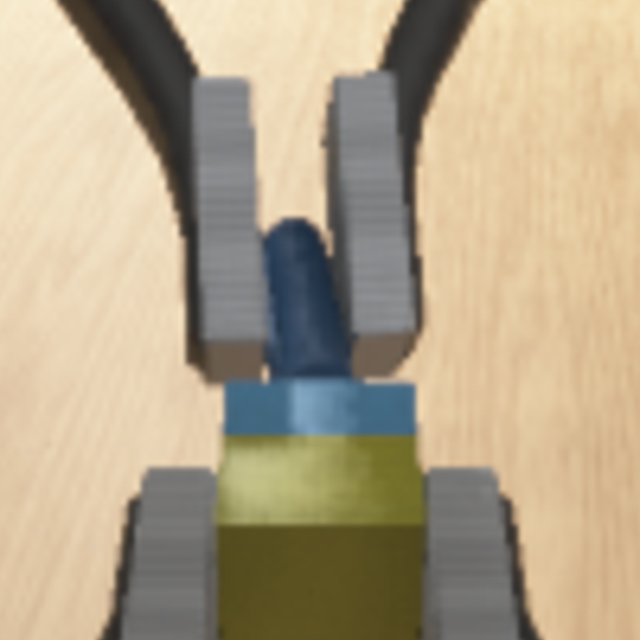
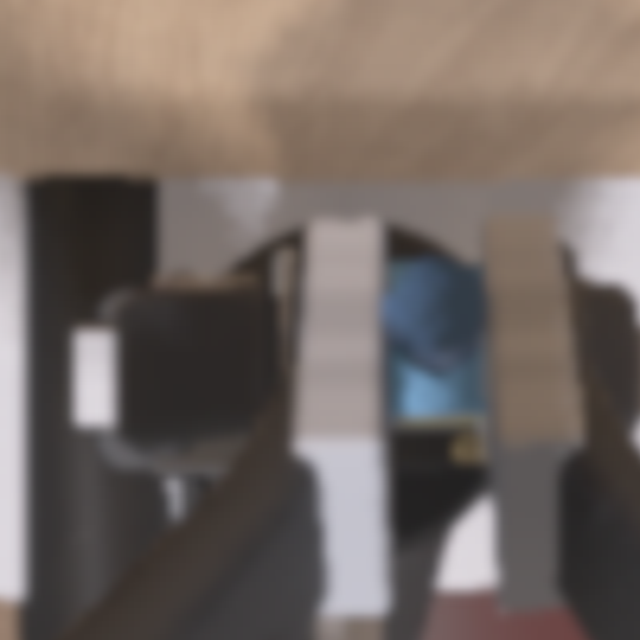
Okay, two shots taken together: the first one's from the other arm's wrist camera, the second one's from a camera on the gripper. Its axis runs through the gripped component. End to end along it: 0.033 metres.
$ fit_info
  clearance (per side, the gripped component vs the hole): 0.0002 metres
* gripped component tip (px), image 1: (320, 392)
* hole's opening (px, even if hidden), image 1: (320, 446)
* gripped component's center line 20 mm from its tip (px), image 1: (302, 299)
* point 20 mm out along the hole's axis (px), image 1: (320, 343)
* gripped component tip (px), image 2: (443, 332)
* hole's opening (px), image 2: (433, 338)
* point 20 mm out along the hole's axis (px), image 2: (453, 324)
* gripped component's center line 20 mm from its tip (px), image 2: (442, 316)
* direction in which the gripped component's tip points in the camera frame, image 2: [0.00, 0.28, 0.96]
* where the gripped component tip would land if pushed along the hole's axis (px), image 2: (433, 338)
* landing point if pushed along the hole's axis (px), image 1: (320, 445)
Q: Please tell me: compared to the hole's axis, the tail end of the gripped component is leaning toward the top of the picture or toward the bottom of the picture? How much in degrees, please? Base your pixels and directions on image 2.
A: 0 degrees
